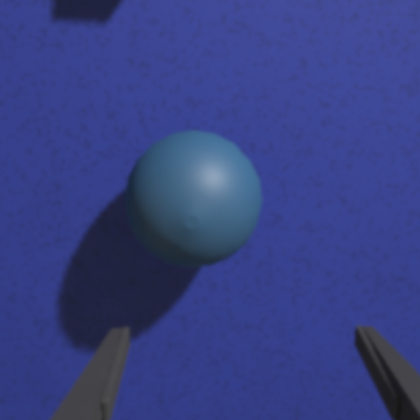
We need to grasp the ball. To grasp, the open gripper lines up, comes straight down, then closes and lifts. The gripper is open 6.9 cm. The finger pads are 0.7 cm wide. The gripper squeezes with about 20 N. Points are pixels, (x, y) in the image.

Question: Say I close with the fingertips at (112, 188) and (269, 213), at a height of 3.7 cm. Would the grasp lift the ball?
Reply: Yes.
